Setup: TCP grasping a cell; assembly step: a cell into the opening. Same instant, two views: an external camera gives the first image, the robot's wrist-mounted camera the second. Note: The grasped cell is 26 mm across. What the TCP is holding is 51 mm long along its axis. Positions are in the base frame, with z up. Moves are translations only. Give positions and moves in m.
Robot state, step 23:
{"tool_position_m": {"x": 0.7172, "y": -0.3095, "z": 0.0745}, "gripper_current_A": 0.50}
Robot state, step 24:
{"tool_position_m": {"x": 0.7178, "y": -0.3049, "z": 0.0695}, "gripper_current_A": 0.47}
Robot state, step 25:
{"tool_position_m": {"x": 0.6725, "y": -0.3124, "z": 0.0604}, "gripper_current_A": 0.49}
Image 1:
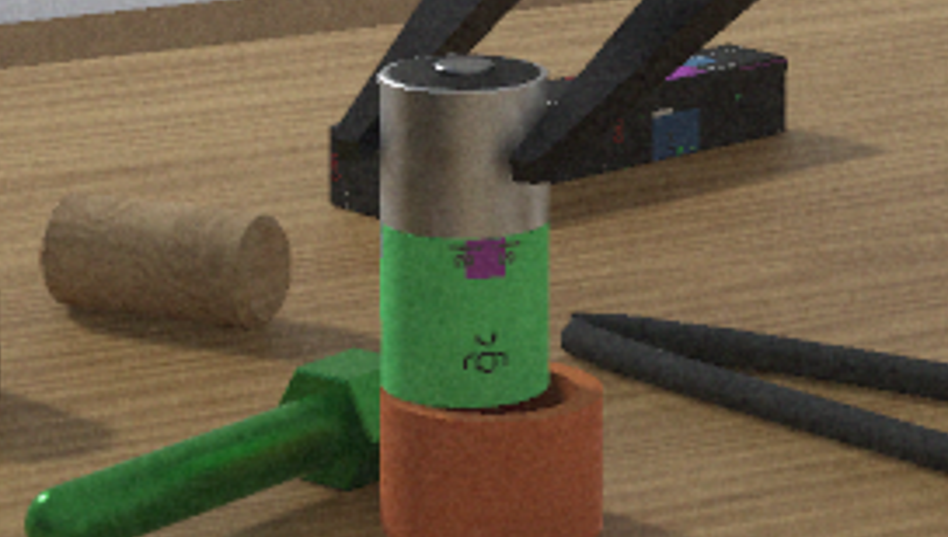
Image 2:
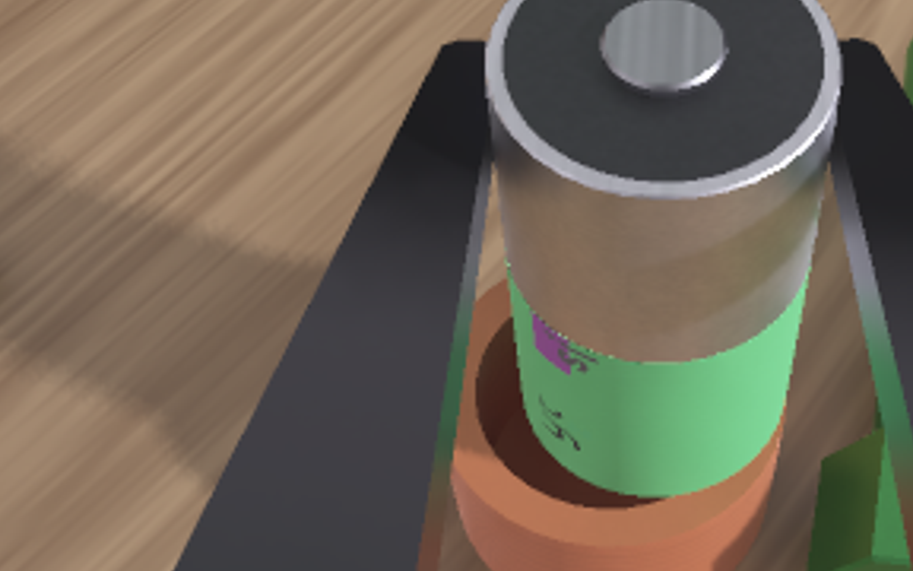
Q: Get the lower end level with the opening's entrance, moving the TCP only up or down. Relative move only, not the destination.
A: {"x": 0.0000, "y": 0.0000, "z": -0.0002}
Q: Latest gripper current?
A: 0.49 A
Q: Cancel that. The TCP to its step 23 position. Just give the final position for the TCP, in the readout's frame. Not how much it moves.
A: {"x": 0.7172, "y": -0.3095, "z": 0.0745}
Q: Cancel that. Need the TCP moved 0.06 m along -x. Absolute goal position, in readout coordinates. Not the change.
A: {"x": 0.6125, "y": -0.3124, "z": 0.0604}
